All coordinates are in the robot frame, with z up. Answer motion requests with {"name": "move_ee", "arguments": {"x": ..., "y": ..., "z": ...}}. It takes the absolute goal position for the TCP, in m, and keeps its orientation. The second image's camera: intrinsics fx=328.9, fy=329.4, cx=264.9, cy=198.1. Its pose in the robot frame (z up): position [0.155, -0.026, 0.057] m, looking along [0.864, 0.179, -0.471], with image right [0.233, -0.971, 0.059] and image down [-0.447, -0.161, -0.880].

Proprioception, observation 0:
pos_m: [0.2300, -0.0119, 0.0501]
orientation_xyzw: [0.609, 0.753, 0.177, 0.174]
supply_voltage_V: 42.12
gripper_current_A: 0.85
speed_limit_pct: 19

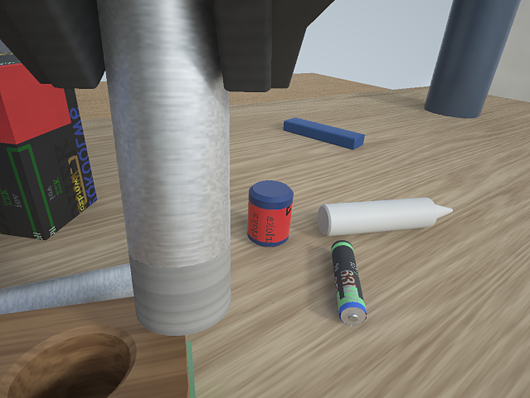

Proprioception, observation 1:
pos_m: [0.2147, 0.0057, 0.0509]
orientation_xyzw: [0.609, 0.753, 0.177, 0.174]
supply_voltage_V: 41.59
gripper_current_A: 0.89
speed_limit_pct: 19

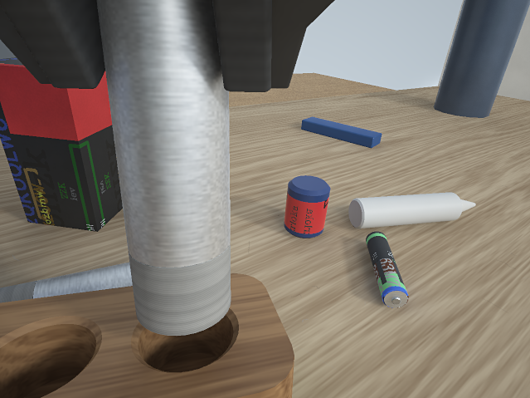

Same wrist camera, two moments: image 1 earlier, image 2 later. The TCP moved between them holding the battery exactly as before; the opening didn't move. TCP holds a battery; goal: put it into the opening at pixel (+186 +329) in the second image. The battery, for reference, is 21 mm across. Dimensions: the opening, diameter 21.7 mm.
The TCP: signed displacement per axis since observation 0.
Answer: [-0.0153, 0.0176, 0.0008]
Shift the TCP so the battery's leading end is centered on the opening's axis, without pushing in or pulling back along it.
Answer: {"name": "move_ee", "arguments": {"x": 0.2138, "y": 0.0053, "z": 0.0511}}
